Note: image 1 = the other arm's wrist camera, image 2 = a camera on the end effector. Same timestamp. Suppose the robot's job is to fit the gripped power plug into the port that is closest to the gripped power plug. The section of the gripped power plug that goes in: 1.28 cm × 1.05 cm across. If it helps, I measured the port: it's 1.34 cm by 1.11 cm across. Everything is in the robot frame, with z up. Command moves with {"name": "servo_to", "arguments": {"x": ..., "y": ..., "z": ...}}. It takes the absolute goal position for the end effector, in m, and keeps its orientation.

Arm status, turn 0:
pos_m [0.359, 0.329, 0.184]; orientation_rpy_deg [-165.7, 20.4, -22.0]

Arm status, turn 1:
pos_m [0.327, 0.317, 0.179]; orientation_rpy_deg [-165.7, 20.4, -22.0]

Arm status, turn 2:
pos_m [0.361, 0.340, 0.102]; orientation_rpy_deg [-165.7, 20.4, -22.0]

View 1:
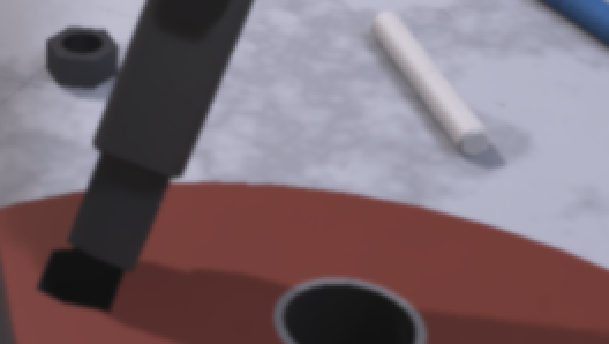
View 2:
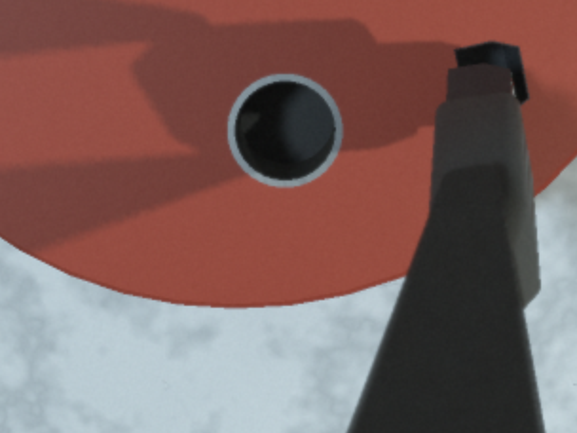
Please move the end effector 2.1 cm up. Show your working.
Now at [0.361, 0.340, 0.102]
Move by [0.000, 0.000, 0.021]
x: 0.361 + 0.000 = 0.361
y: 0.340 + 0.000 = 0.340
z: 0.102 + 0.021 = 0.123
So: {"name": "servo_to", "arguments": {"x": 0.361, "y": 0.340, "z": 0.123}}
